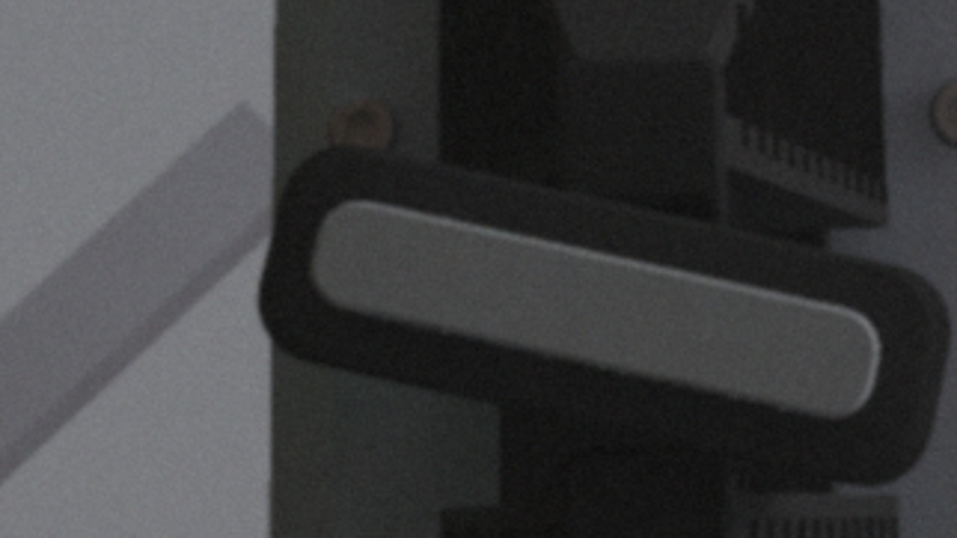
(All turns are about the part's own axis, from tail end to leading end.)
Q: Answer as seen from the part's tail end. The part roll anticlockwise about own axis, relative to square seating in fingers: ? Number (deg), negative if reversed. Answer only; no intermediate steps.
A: 14.1

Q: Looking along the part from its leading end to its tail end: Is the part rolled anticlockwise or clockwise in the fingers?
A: clockwise

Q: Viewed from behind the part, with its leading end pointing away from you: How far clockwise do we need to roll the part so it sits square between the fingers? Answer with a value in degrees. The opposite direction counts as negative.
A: 14.1

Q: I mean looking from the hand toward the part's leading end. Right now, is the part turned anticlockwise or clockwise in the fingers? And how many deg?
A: 14.1° anticlockwise

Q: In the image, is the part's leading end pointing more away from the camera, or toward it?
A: toward
